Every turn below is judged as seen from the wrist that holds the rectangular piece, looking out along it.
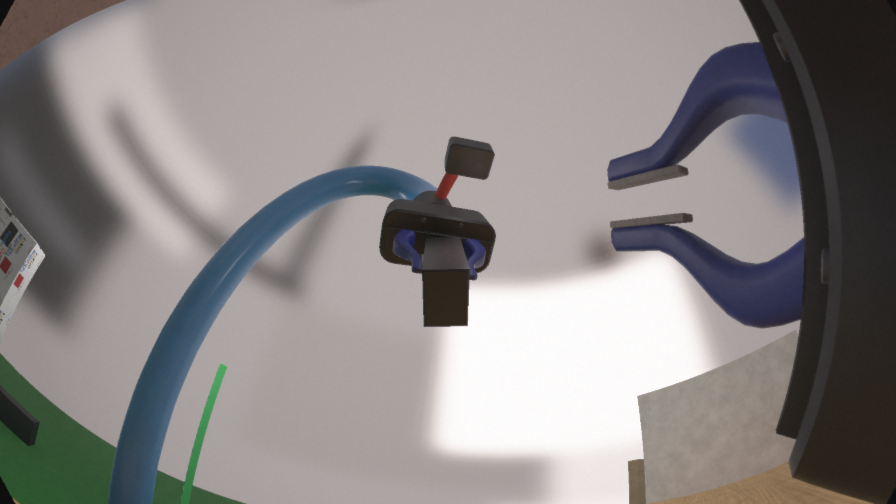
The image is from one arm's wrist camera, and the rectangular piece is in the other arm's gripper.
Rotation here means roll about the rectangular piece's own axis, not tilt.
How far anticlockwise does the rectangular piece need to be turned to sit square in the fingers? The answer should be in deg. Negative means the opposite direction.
10
